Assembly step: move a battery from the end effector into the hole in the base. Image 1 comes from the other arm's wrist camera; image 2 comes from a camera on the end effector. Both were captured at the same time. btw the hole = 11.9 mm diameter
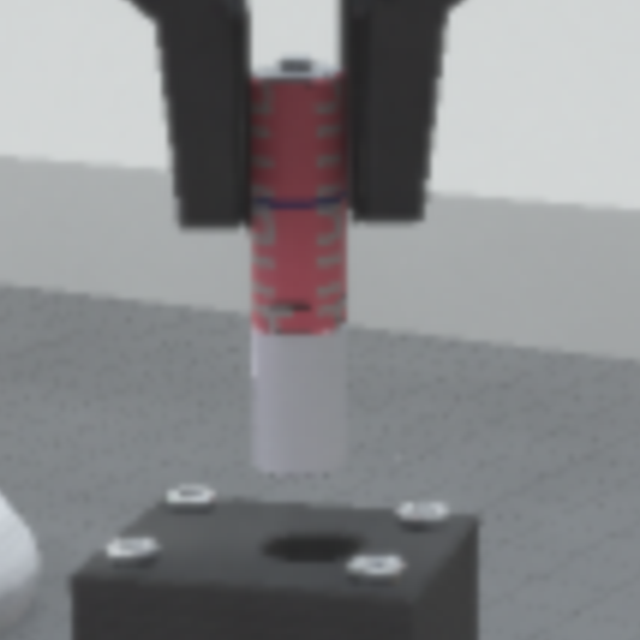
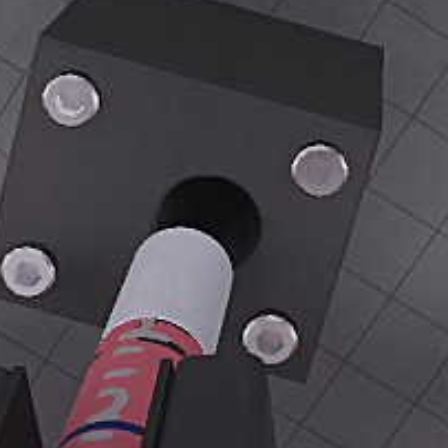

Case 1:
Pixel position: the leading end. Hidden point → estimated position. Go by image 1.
x=301, y=464

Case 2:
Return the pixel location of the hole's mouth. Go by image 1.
x=312, y=544

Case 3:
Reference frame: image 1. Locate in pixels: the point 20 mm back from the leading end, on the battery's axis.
x=298, y=290

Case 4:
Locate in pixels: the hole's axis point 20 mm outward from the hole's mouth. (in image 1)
x=310, y=373

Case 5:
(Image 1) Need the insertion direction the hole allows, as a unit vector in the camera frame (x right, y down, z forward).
[0.04, 0.94, 0.34]

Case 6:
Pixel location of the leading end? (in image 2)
x=183, y=271

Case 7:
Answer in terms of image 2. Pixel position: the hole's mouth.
x=208, y=227

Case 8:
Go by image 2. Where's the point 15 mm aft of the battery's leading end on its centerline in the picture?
x=154, y=359

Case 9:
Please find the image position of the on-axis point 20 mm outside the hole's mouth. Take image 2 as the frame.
x=175, y=324

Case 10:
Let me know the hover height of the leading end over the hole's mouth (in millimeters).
10

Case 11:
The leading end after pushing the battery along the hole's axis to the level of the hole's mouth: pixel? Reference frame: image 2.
x=197, y=229

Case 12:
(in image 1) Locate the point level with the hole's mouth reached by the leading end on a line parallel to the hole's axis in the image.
x=302, y=545

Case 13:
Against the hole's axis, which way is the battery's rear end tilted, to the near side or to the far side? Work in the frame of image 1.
Near side

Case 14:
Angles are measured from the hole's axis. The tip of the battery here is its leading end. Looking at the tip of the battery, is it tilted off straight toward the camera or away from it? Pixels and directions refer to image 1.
Away

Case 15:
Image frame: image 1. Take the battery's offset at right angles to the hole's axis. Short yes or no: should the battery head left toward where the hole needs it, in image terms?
No

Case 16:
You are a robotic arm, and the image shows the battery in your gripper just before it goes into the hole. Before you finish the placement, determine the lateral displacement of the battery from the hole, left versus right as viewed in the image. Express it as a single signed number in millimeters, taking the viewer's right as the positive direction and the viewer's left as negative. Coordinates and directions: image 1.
-1 mm

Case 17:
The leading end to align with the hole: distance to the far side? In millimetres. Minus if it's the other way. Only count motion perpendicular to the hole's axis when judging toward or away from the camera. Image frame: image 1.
0
